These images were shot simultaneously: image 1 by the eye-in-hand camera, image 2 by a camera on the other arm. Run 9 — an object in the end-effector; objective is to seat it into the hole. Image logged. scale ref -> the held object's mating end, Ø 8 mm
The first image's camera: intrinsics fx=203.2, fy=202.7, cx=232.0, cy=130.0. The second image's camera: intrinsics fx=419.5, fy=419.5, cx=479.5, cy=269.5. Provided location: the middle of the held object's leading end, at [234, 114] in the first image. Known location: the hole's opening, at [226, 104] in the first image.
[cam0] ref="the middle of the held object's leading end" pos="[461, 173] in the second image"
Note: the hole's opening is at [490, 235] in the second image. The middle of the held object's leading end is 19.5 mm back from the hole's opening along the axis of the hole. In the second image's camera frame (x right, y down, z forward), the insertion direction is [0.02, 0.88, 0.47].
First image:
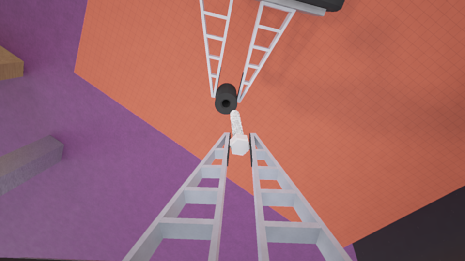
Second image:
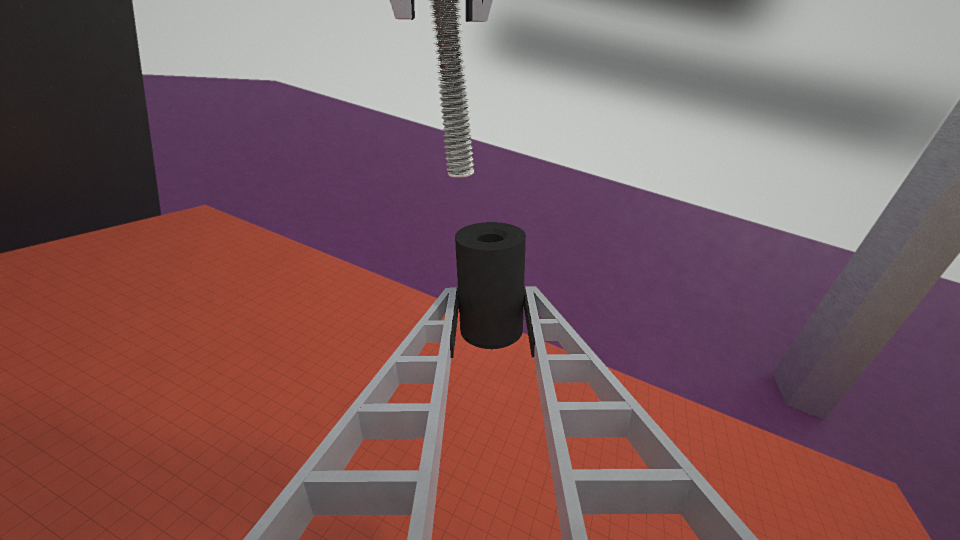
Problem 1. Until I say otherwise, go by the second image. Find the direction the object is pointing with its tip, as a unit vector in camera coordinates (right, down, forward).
[0.07, 0.88, 0.48]
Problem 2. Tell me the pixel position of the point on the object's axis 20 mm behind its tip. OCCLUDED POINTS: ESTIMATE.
[454, 100]
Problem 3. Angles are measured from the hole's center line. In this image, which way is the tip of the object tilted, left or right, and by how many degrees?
Right, 2.9 degrees
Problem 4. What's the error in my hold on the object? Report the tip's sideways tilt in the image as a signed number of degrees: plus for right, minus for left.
2.9°
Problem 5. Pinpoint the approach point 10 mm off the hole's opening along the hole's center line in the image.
[489, 204]
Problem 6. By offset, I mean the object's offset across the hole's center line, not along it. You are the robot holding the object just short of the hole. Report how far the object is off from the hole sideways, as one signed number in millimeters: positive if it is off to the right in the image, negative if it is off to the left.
-8.3 mm
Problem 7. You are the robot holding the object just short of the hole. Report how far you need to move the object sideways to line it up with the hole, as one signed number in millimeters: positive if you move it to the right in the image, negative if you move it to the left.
+8.3 mm
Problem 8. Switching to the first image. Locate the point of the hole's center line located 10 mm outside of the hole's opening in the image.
[225, 107]
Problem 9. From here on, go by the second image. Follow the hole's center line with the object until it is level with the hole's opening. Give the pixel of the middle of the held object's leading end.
[463, 235]
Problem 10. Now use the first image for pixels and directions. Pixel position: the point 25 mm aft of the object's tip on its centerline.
[236, 126]
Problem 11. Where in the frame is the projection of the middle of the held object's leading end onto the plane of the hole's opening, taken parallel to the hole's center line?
[234, 105]
